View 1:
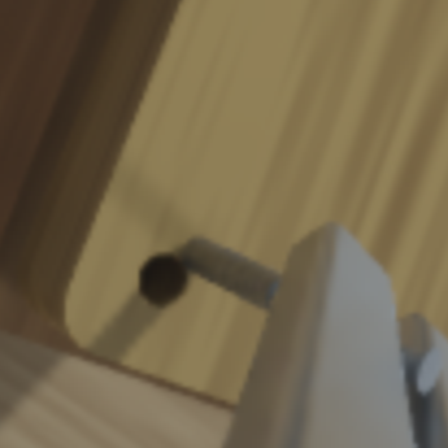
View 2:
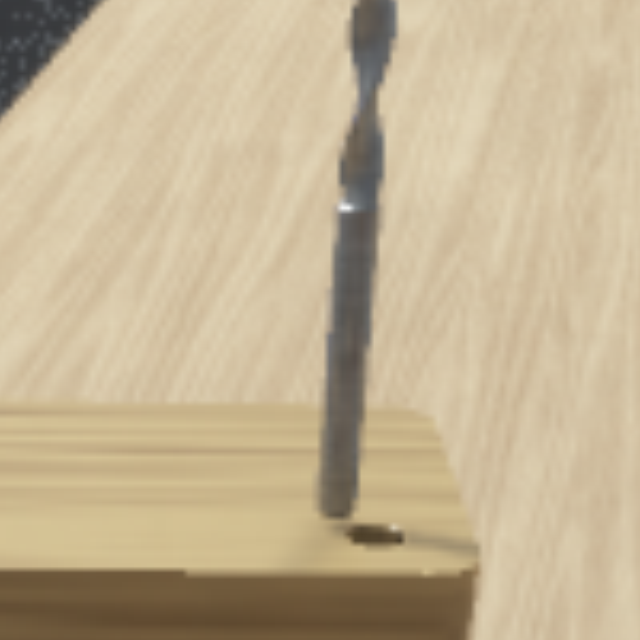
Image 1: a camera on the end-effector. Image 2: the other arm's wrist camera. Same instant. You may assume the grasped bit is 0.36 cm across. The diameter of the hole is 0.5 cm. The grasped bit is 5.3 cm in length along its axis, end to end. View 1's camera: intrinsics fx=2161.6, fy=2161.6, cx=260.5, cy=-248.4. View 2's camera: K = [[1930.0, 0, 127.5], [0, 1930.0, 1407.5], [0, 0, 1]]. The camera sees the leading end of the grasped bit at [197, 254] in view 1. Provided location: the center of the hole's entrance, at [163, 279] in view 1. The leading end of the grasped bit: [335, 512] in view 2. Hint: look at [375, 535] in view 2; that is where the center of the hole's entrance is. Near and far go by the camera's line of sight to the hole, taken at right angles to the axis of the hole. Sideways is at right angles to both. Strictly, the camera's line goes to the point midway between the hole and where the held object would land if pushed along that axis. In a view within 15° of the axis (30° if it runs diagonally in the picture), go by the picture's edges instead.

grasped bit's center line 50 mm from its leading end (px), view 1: [410, 360]
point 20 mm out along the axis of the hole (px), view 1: [234, 321]
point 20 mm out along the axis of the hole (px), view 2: [400, 281]
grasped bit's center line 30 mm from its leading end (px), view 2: [366, 112]
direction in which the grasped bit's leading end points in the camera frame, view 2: [0.00, 0.71, 0.70]
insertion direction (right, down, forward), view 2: [-0.01, 0.72, 0.70]
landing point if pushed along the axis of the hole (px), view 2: [334, 526]
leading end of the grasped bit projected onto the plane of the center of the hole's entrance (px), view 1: [193, 252]
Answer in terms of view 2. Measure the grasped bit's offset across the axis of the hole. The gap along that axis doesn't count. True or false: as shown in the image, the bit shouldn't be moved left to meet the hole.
True
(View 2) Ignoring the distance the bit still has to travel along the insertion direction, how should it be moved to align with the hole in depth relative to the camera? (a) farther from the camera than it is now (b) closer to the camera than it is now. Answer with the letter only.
b
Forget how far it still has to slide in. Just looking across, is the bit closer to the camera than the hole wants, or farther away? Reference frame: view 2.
farther away
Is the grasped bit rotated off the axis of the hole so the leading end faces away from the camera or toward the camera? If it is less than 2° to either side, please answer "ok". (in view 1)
ok
